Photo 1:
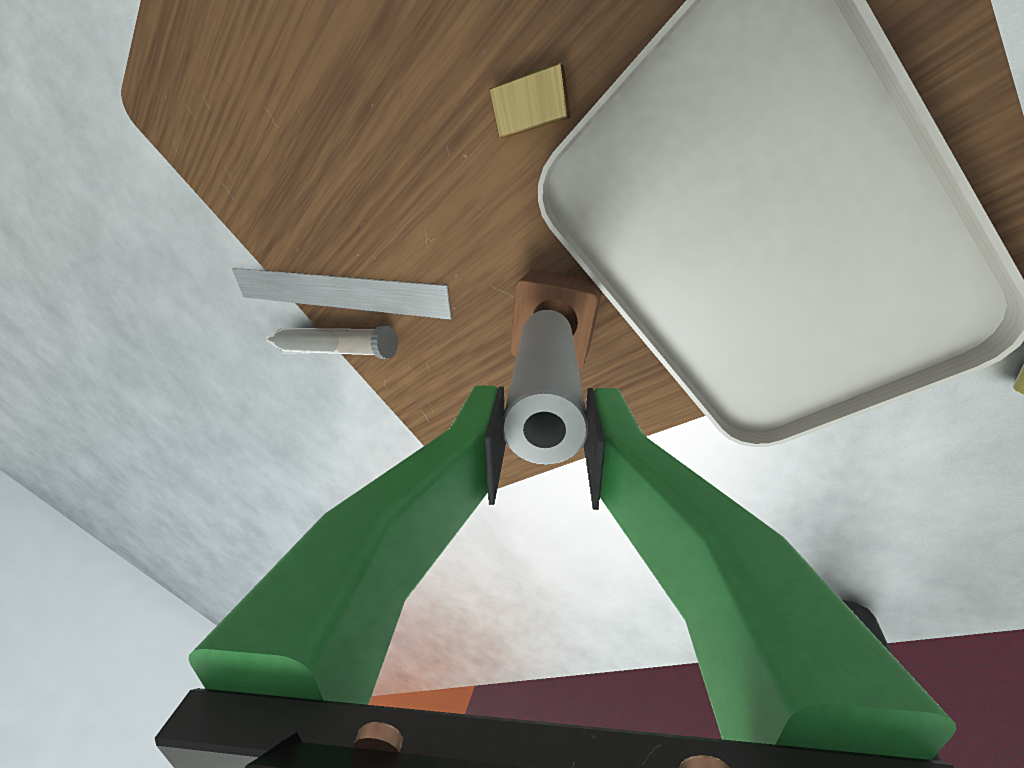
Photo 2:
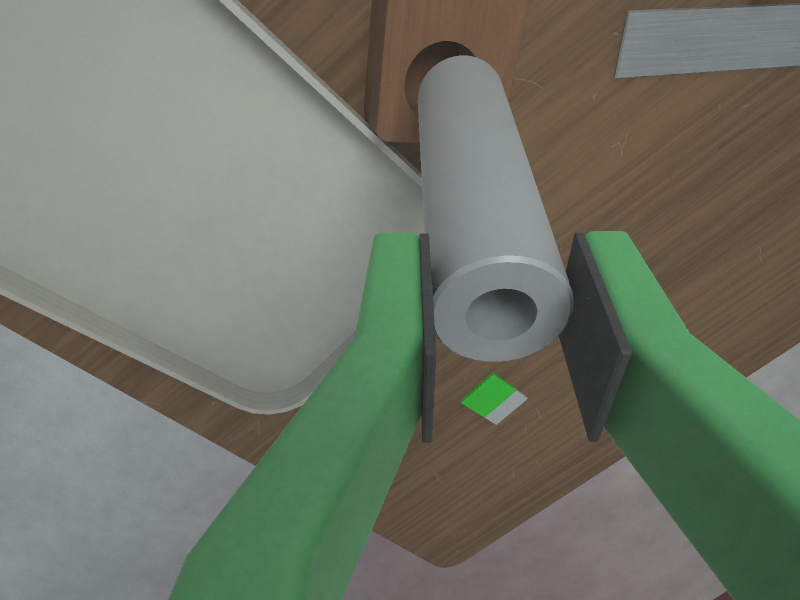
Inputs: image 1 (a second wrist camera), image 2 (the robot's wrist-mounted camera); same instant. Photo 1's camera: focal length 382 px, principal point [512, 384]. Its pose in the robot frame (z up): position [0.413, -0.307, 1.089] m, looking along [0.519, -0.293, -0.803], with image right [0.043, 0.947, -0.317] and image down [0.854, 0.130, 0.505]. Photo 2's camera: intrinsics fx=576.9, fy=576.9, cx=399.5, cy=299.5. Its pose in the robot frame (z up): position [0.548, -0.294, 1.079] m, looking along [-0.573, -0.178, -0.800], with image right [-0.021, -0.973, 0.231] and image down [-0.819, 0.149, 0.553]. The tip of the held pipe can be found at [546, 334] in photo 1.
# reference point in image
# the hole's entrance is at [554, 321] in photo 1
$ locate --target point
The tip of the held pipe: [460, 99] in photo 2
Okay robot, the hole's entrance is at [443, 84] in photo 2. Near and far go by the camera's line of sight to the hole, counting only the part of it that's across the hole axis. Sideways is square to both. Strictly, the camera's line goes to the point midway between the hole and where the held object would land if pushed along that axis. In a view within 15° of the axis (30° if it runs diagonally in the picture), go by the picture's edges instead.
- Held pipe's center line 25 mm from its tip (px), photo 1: [546, 349]
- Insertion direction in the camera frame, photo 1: [0.32, -0.50, 0.80]
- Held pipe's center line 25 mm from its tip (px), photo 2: [467, 136]
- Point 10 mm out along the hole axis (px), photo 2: [452, 92]
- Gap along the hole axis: 17.8 mm
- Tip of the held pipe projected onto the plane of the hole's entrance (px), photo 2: [443, 84]
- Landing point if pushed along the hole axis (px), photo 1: [554, 321]
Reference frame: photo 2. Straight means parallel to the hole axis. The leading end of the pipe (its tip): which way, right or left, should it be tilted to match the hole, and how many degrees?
Left, 13°
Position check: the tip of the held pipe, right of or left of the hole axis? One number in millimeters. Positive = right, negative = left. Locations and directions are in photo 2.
0.0
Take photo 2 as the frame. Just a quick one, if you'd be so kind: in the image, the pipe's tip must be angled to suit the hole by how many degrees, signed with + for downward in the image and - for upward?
+7°
